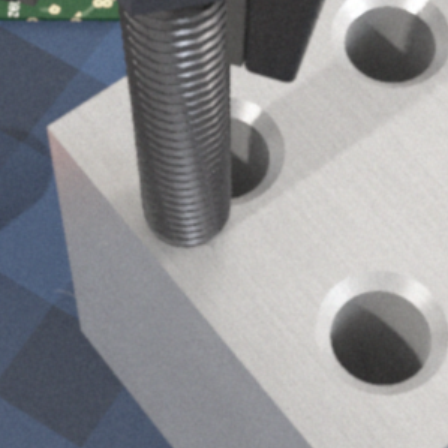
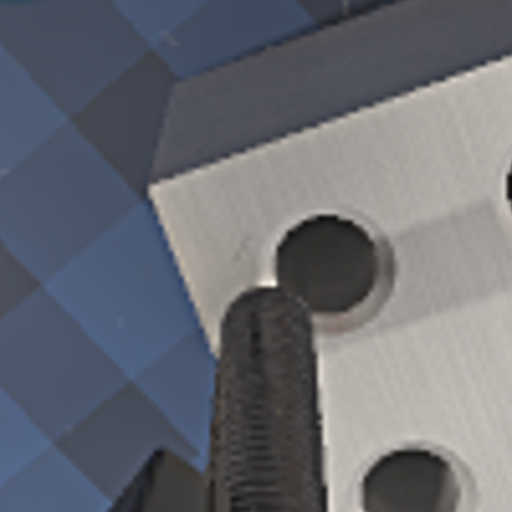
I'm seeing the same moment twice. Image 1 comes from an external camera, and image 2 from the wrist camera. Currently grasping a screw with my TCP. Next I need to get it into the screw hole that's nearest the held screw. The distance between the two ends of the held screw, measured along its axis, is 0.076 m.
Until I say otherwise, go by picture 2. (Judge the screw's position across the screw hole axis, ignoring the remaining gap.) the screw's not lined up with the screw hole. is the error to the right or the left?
to the left
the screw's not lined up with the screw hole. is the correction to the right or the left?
to the right
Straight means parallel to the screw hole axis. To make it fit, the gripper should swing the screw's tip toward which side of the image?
Left
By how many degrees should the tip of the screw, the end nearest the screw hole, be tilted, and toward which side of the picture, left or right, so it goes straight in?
2.1° to the left
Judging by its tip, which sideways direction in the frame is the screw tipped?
Right
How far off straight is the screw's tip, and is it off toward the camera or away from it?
2.1°, toward the camera
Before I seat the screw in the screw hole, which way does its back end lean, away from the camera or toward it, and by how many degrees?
Away from the camera, by 2.1 degrees.
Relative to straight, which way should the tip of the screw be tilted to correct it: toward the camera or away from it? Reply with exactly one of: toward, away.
away
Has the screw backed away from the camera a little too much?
Yes
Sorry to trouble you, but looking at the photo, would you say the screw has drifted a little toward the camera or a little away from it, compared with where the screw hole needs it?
away
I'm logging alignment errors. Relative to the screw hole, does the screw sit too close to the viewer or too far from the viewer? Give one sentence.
It sits too far from the viewer.
